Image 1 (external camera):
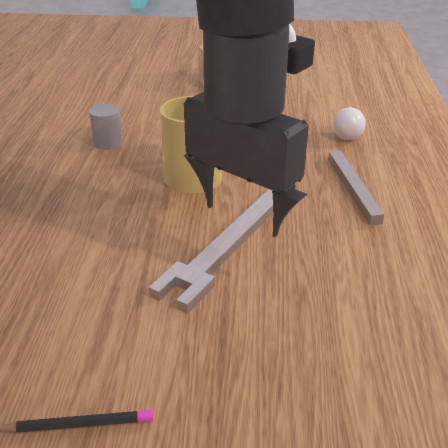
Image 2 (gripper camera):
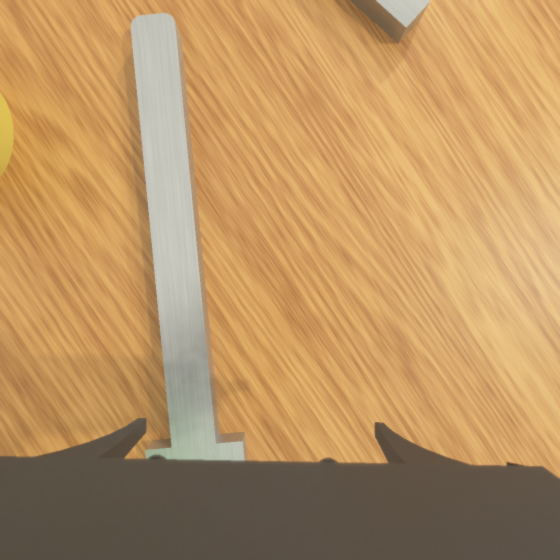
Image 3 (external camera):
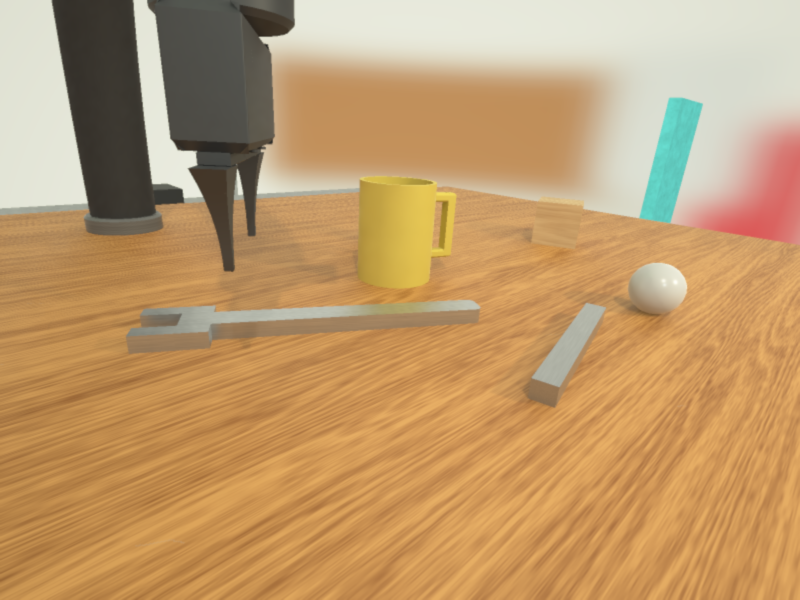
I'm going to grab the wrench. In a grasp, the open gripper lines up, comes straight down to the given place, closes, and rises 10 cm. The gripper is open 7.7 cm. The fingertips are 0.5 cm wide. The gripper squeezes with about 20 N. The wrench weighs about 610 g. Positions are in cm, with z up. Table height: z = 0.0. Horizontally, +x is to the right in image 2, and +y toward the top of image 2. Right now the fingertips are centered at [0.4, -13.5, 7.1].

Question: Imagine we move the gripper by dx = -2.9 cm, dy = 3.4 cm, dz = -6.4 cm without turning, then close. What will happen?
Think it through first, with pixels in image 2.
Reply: Open fingertips: [129, 310] and [287, 312]
Their height above the table: 0.7 cm
Way in: clear.
The fingers overlap it by 0.5 cm from their tips.
Width at the pads: 2.1 cm
Once gripped, the pads press on it about 5° from head-on.
Weight: about 610 g
Center of mass: [183, 305], 0.4 cm horizontally from the middle of where it's gripped
The pads can hold that.
Answer: It's held firmly, and lifts cleanly.

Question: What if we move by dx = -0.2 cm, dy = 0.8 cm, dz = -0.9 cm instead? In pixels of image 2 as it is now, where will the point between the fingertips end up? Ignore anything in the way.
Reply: [254, 397]
